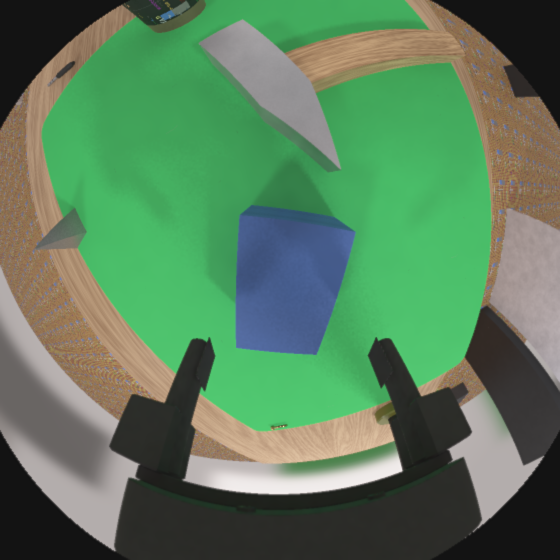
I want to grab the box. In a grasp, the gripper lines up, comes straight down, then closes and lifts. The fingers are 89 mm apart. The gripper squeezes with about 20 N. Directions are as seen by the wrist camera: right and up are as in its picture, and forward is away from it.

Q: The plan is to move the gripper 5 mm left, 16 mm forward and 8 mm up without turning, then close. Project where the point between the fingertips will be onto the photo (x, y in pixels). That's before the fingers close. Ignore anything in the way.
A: (285, 328)

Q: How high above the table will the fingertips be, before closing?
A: 52 mm

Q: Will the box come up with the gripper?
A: No
